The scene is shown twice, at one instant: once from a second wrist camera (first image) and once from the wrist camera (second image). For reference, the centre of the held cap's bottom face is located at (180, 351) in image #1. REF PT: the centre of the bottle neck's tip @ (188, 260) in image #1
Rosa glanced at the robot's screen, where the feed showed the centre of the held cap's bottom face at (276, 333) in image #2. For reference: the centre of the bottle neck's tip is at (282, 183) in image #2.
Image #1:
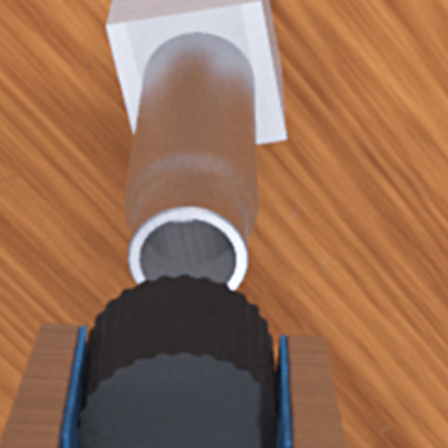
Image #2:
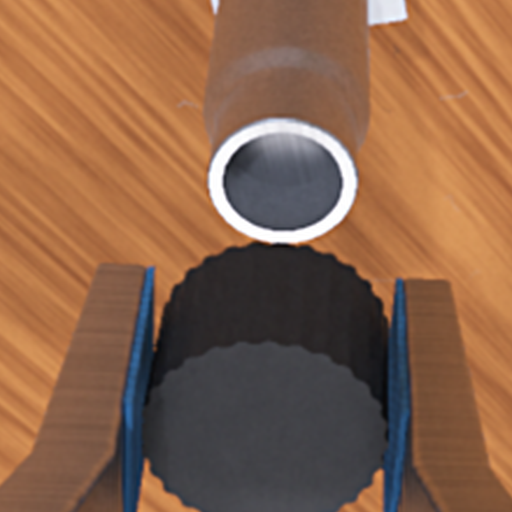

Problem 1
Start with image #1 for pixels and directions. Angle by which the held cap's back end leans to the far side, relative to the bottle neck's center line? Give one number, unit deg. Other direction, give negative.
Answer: +0.6
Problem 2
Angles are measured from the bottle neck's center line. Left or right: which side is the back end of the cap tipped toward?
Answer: Right
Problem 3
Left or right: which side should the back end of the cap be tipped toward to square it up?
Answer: Left
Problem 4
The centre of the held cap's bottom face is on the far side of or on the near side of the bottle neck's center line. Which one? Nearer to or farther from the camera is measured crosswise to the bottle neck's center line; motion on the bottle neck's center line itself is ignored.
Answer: near side
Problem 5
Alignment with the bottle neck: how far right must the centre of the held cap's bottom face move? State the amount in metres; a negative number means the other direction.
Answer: +0.0002
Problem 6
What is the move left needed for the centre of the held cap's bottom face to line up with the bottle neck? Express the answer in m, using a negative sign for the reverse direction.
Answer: -0.0002
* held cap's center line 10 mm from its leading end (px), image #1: (180, 402)
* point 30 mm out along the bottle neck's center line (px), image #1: (180, 390)
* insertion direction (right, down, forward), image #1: [-0.09, -0.50, 0.86]
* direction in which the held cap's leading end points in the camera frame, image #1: [-0.12, -0.51, 0.85]
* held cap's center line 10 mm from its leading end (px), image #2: (268, 398)
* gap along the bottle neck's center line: 0.0246 m
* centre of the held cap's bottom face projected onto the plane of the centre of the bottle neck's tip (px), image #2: (284, 196)
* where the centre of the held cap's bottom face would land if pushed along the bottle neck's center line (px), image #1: (187, 249)
